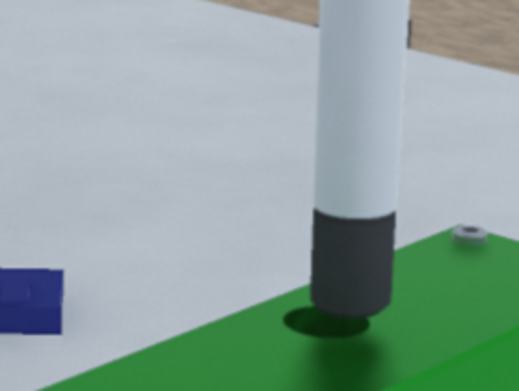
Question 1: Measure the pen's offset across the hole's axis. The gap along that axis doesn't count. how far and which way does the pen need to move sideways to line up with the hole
2.7 mm left
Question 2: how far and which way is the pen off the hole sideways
2.7 mm right
